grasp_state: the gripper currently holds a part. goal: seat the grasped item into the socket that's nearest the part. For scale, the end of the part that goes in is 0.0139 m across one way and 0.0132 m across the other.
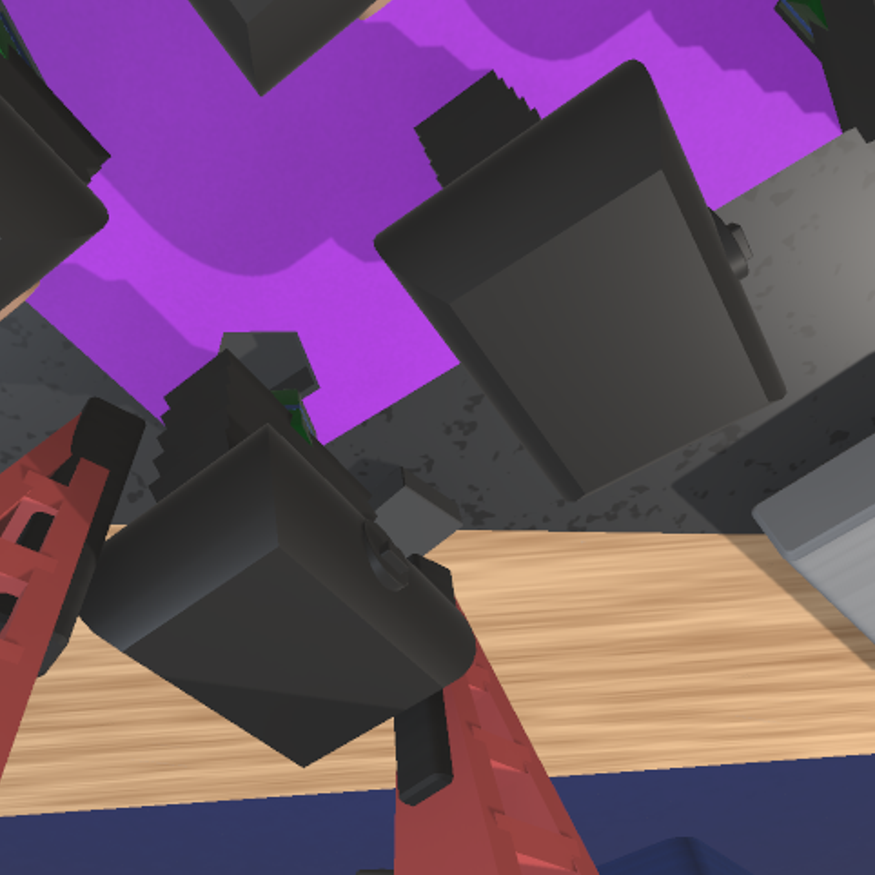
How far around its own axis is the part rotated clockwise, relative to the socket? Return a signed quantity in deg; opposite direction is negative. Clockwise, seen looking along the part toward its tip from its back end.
0
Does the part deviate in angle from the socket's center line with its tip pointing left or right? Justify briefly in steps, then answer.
Tip at [272, 420]
30 mm back along its center line: [282, 548]
If it were straight, that would be at [261, 561]
The difference has a component of 19.9 px right
At about 7.94 px/mm, that's 19.9 / 7.94 = 2.5 mm
Its back end leans asin(2.5 / 30) = 5° that way, so its tip points left
Answer: left
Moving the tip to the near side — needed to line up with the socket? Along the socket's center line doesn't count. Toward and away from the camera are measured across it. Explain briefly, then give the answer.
Tip at [272, 420], socket at [263, 373]
Gap along the axis ≈ 4.0 mm
Pushed straight in, it lands at [273, 406]
Its miss has a component of 31.8 px to the far side
Scale that way ≈ 5.07 px/mm
Offset = 31.8 / 5.07 = 6.3 mm
Answer: yes
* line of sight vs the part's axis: 32 deg
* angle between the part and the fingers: 9 deg
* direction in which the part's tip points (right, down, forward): [-0.13, -0.52, 0.85]
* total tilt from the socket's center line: 7 deg
